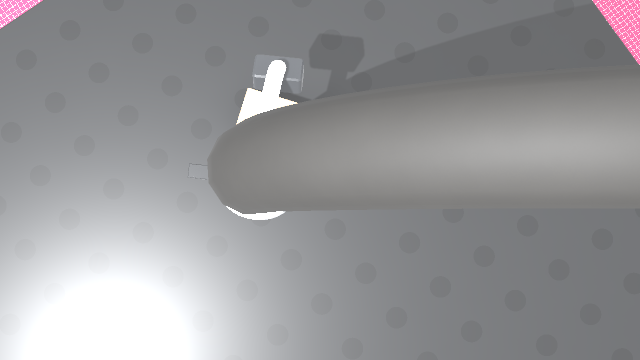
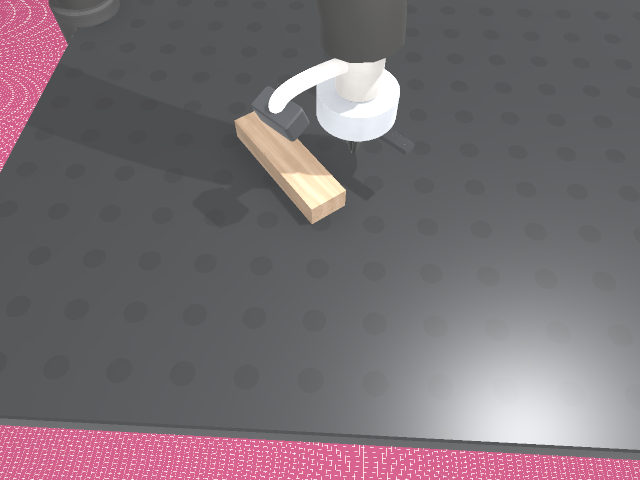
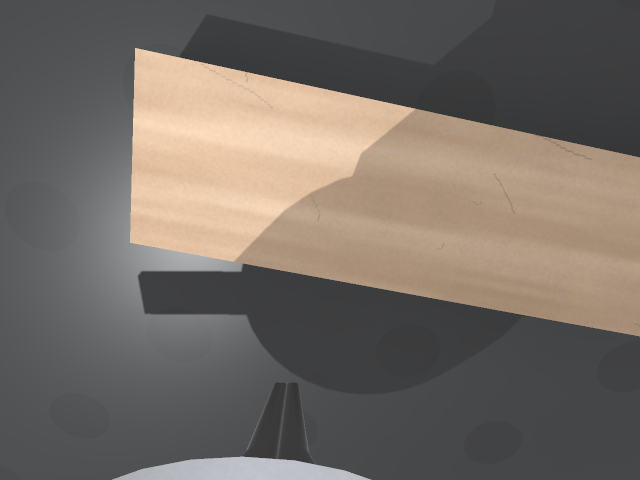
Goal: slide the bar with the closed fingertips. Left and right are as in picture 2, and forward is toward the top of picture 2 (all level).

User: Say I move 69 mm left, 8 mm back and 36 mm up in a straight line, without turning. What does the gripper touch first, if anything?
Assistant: Nothing
